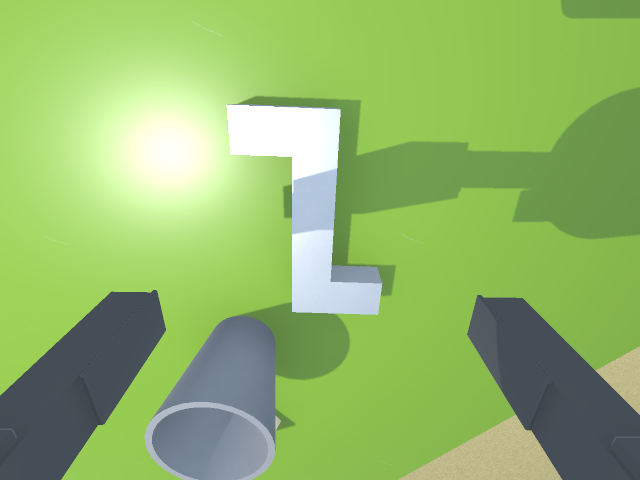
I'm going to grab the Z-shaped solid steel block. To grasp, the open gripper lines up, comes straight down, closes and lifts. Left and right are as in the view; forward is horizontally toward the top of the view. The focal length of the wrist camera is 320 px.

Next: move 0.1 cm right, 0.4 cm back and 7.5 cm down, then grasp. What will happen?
It's held firmly, and lifts cleanly.

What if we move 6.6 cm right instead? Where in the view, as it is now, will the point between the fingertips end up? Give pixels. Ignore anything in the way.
(511, 313)

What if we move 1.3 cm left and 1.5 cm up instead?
(274, 343)
